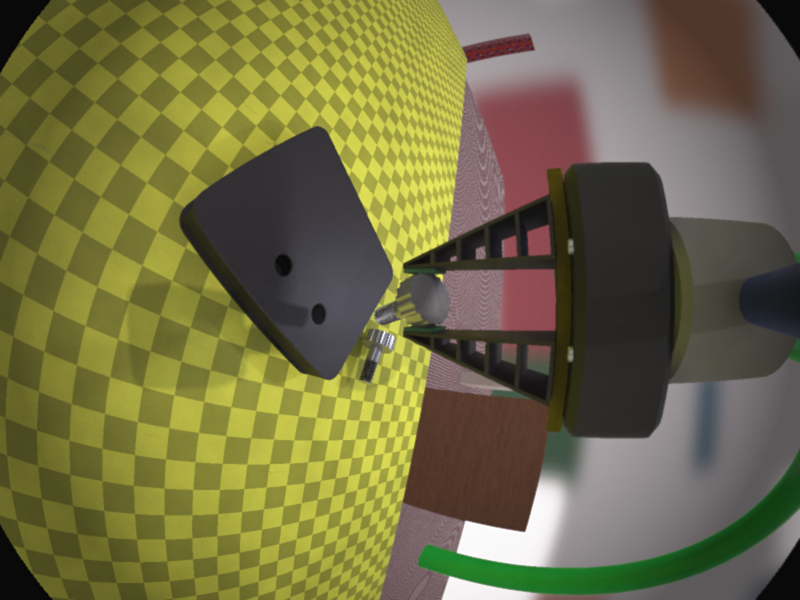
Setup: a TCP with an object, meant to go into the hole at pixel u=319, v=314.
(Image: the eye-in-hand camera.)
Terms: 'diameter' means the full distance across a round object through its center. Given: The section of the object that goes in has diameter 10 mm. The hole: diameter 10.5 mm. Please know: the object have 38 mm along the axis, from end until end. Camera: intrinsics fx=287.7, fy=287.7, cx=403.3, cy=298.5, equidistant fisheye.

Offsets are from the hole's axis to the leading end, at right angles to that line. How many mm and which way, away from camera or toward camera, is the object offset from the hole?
18 mm away from the camera.

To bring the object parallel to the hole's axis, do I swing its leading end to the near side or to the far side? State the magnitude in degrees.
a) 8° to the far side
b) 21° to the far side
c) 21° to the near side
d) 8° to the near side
c

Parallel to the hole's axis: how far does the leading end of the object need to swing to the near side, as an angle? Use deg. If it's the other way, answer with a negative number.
21

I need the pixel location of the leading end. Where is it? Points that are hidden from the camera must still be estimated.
(381, 316)

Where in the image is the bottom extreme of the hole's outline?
(319, 323)

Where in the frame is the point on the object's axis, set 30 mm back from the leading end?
(419, 301)

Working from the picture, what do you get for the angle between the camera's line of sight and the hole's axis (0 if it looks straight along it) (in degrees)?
43°

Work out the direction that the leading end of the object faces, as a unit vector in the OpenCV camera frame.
[-0.62, 0.26, 0.74]

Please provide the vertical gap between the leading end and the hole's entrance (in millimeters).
28 mm

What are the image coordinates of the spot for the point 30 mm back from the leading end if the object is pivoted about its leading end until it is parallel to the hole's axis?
(434, 318)

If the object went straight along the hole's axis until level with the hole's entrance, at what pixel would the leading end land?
(342, 314)
